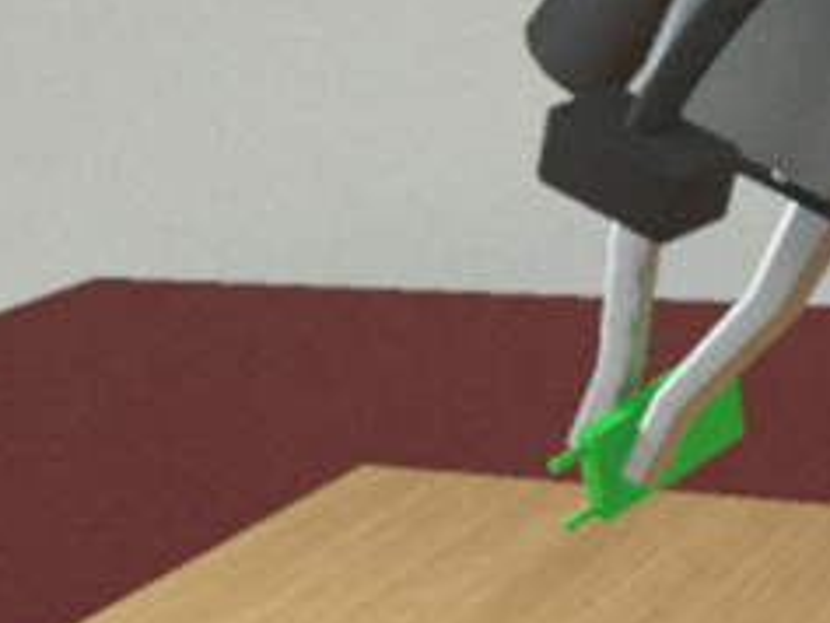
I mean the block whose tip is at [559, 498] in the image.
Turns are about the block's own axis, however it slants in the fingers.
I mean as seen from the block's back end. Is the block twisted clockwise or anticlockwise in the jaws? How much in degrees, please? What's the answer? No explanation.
16° clockwise

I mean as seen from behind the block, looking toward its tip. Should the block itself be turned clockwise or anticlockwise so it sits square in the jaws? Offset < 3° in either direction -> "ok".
anticlockwise
